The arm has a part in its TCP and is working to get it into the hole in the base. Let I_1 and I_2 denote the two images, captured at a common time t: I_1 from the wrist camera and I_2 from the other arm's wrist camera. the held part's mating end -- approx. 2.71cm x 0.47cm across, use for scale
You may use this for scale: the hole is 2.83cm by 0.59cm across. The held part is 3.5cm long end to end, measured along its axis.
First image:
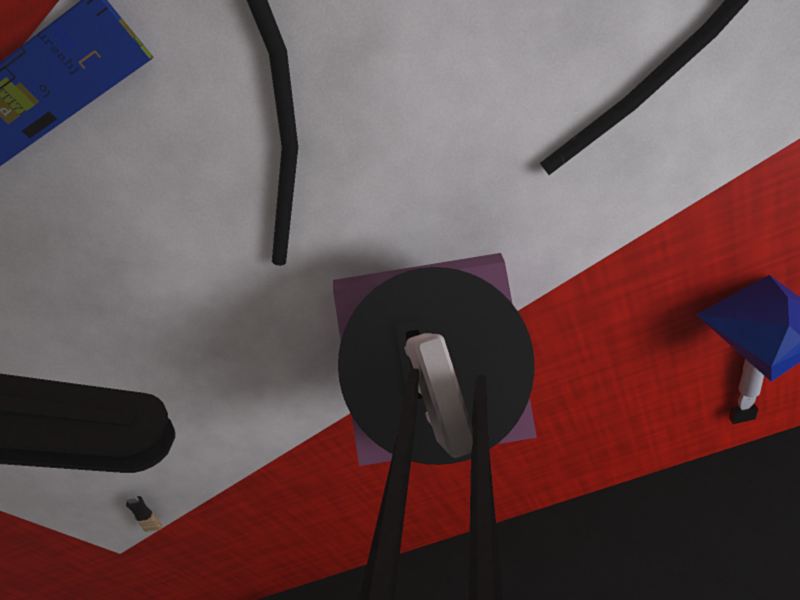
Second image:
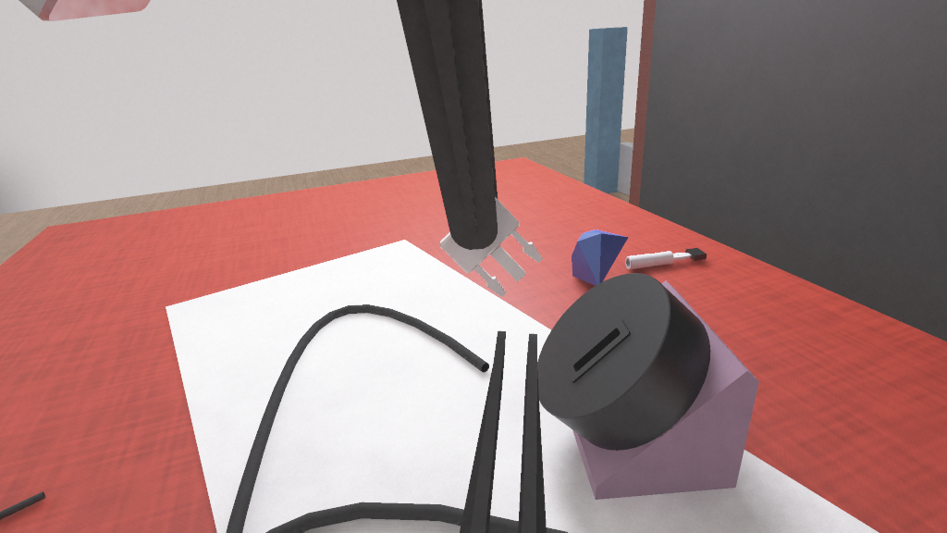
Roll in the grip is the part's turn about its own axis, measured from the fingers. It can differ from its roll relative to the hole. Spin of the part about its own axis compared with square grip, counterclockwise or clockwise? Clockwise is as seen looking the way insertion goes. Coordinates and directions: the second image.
Counterclockwise

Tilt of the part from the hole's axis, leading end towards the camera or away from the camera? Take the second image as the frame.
Towards

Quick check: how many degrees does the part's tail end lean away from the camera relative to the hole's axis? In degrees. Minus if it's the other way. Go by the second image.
7

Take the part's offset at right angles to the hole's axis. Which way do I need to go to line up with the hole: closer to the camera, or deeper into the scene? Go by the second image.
Deeper into the scene.

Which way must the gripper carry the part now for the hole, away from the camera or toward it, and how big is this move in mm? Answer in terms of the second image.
Away from the camera, 0.6 mm.

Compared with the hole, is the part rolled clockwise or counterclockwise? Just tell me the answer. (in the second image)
Counterclockwise

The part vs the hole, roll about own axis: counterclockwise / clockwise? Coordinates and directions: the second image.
Counterclockwise

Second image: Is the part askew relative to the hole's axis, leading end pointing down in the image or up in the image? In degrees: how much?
6° down

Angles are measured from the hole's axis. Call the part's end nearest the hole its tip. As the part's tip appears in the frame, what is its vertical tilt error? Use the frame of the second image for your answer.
Tip tilted down
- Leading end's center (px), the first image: (422, 381)
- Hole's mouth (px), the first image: (417, 364)
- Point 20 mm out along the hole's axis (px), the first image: (418, 365)
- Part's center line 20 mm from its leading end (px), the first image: (435, 389)
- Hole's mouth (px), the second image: (596, 350)
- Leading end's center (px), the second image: (521, 276)
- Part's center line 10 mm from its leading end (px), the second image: (505, 260)
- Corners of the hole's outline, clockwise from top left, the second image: (572, 365), (616, 327), (620, 333), (575, 372)
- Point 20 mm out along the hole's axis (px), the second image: (567, 326)
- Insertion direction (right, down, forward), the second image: [0.74, 0.59, 0.31]
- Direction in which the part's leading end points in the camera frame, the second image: [0.69, 0.69, 0.20]
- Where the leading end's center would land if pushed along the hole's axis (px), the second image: (602, 344)
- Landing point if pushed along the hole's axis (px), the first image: (420, 373)
